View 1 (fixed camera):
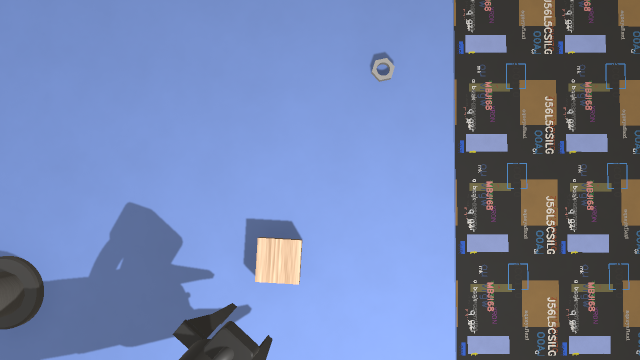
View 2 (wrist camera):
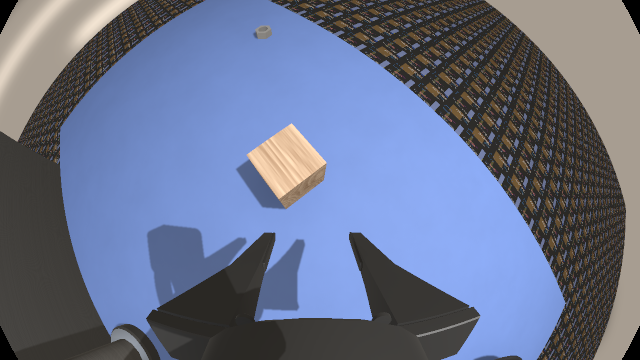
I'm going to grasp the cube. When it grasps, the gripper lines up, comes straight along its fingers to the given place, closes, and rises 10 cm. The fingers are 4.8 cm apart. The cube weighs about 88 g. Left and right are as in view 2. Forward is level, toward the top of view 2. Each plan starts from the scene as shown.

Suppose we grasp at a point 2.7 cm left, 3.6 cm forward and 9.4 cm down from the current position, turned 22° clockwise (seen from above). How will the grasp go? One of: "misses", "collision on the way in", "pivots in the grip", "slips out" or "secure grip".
collision on the way in

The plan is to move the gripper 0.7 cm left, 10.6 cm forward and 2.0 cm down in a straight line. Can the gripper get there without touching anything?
Yes

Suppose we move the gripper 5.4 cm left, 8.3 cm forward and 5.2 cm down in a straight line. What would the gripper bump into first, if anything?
The cube

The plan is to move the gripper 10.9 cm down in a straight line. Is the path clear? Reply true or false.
false
